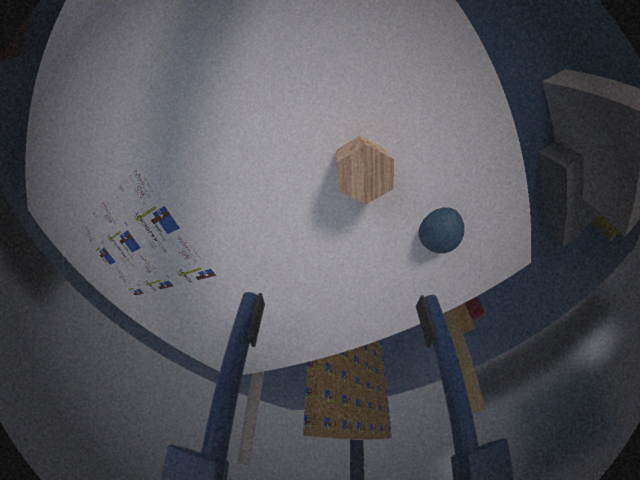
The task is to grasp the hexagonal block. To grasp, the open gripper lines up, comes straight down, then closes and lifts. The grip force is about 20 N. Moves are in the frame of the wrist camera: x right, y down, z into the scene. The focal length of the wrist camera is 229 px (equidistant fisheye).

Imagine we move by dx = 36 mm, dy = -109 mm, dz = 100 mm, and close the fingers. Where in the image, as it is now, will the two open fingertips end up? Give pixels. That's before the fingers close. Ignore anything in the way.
[327, 159] and [407, 164]

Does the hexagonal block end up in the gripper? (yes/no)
yes
